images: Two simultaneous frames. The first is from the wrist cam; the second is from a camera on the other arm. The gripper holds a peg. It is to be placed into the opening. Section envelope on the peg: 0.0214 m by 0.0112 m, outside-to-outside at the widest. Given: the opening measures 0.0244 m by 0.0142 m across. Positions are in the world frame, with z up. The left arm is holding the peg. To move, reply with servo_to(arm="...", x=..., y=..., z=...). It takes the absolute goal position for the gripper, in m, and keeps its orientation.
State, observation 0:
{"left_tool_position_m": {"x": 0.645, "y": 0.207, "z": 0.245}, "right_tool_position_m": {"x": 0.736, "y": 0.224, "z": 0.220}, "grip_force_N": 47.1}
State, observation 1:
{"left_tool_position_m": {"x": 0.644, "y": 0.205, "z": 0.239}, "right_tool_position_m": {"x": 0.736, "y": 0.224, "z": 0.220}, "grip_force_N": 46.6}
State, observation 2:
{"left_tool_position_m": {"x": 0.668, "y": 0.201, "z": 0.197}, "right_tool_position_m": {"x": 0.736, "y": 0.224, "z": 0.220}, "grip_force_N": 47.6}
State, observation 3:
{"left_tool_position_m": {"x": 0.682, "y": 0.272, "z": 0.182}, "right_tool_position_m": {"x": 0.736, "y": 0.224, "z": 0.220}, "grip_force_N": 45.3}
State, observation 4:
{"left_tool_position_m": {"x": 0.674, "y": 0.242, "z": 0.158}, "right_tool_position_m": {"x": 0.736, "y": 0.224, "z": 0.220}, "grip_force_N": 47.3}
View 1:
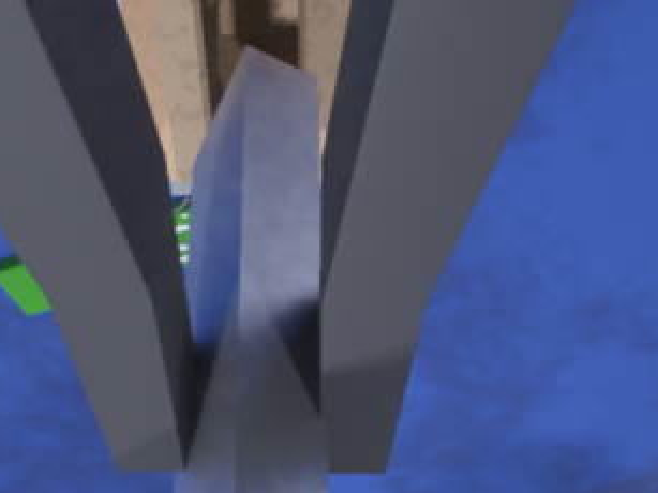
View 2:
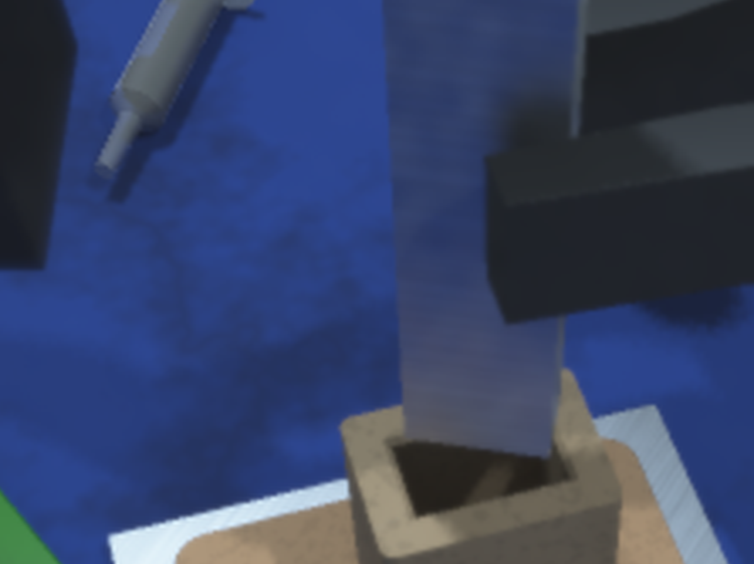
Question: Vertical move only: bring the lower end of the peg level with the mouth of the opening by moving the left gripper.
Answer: servo_to(arm="left", x=0.674, y=0.242, z=0.148)

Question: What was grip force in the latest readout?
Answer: 47.3 N
